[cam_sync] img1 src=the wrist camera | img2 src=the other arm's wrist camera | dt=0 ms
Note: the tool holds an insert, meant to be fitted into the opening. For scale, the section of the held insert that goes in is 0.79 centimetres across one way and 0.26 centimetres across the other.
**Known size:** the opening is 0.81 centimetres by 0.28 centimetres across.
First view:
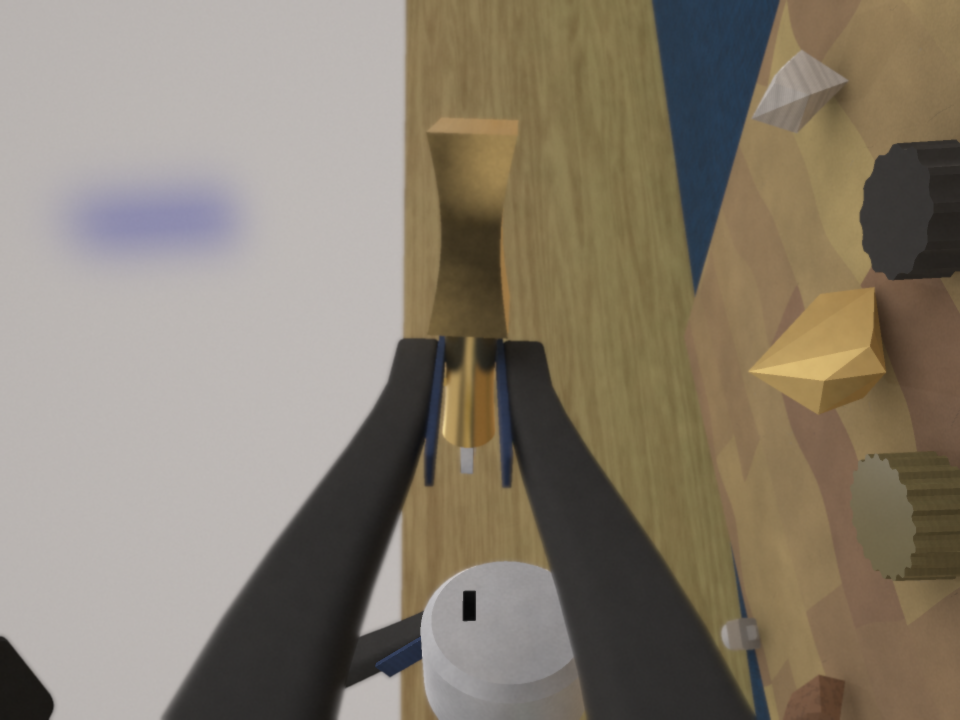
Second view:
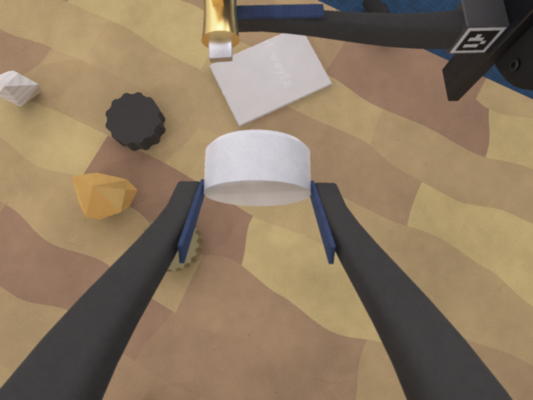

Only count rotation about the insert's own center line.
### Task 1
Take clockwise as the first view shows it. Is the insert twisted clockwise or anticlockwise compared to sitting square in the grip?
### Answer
clockwise
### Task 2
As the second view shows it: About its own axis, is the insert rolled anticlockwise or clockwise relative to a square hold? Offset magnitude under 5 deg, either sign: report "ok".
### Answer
ok
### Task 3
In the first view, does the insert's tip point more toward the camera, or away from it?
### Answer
away
